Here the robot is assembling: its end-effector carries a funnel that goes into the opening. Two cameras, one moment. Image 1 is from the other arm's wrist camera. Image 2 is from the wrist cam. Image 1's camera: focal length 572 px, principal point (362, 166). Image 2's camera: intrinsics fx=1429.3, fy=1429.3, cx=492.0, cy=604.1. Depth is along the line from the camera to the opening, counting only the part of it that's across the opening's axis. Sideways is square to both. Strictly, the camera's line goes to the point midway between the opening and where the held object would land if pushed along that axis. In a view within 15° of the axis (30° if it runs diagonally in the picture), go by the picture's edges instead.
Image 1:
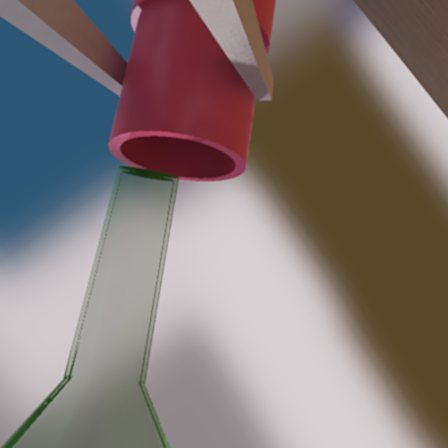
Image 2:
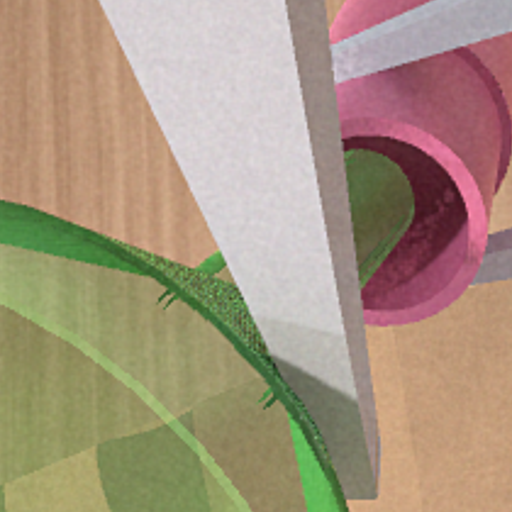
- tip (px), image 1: (149, 172)
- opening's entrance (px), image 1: (179, 159)
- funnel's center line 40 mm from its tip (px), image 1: (104, 385)
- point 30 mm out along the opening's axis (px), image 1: (150, 314)
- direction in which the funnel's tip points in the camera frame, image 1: [0.15, -0.98, 0.16]
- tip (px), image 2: (368, 198)
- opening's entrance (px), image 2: (376, 226)
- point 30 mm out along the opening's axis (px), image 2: (339, 351)
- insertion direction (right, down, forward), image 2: [0.07, -0.63, 0.77]
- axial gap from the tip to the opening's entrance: 3 mm
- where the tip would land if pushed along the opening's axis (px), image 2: (372, 185)
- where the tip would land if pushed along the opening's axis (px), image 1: (152, 155)
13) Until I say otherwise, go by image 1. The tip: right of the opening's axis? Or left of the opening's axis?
left
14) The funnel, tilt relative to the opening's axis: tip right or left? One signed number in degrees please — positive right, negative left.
1
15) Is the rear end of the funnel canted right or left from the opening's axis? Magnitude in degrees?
left, 1 deg
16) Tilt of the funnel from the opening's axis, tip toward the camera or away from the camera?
toward
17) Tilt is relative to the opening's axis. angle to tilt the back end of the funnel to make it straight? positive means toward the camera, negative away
+13°
